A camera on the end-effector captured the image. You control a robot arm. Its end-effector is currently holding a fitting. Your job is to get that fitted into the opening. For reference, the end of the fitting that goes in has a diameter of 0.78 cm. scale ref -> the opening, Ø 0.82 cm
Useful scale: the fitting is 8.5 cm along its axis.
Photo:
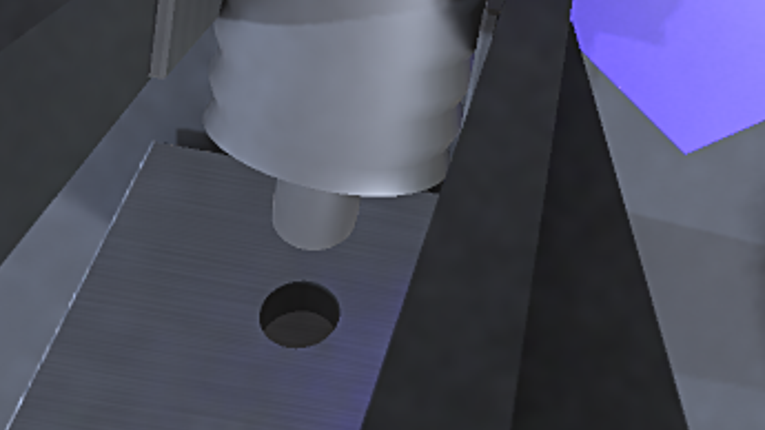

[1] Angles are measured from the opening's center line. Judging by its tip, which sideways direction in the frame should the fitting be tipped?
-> Right

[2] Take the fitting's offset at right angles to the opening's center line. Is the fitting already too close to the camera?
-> Yes

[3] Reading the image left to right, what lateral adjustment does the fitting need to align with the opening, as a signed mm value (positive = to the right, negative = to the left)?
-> -0.8 mm

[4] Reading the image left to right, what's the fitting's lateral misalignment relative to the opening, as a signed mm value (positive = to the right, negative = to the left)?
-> +0.8 mm
